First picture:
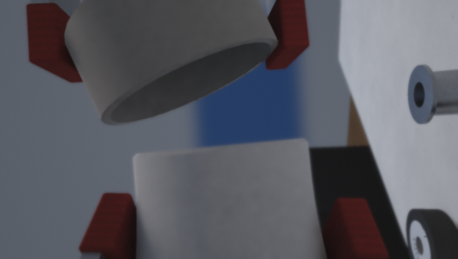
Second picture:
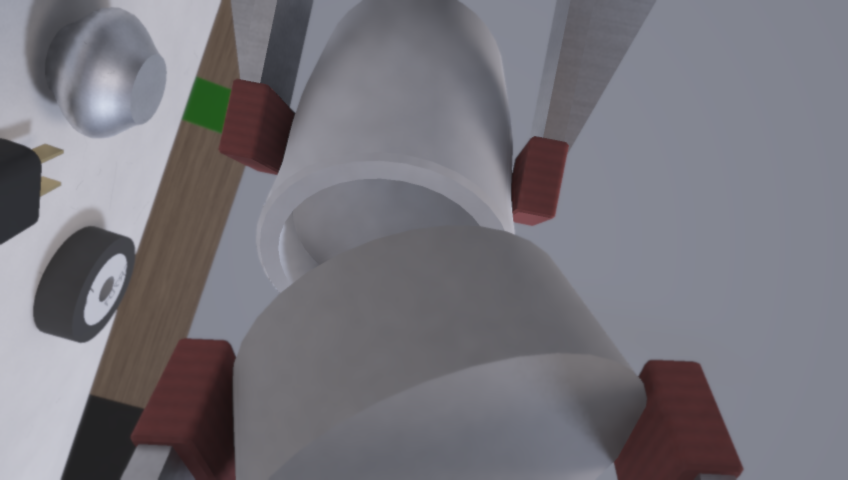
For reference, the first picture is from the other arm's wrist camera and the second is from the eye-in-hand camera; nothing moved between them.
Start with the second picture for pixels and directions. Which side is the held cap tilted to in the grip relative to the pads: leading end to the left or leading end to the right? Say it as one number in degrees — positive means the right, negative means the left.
-20
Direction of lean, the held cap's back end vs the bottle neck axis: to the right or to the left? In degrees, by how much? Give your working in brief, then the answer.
Leading end at (412, 357)
20 mm back along its center line: (453, 471)
If it were straight, that would be at (403, 479)
The difference has a component of 48.9 px to the right
At about 7.18 px/mm, that's 48.9 / 7.18 = 6.8 mm
Its back end leans asin(6.8 / 20) = 20° that way, so its leading end points to the left
Final answer: right, 20°
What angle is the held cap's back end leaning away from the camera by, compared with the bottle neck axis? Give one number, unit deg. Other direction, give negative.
-3
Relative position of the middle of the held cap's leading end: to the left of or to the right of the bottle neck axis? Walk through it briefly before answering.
Leading end at (412, 357), bottle neck at (385, 266)
Gap along the axis ≈ 19.0 mm
Pushed straight on, it lands at (419, 276)
Its miss has a component of 34.1 px to the right
Scale that way ≈ 5.16 px/mm
Offset = 34.1 / 5.16 = 6.6 mm
Final answer: right
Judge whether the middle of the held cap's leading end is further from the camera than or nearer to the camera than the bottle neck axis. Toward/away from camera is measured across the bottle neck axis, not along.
further
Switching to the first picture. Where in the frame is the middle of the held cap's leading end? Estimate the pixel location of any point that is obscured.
(194, 86)
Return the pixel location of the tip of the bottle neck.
(220, 145)
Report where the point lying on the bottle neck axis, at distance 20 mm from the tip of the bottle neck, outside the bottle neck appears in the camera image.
(214, 80)
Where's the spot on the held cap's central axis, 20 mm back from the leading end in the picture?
(166, 28)
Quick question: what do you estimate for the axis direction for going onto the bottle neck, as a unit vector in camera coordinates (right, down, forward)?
[0.09, 0.99, -0.06]
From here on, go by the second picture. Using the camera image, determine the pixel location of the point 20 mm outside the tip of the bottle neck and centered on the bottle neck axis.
(372, 353)
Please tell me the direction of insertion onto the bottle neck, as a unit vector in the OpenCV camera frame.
[0.05, -0.67, 0.74]
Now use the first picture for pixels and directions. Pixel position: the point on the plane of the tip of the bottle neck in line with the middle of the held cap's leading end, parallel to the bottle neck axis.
(199, 147)
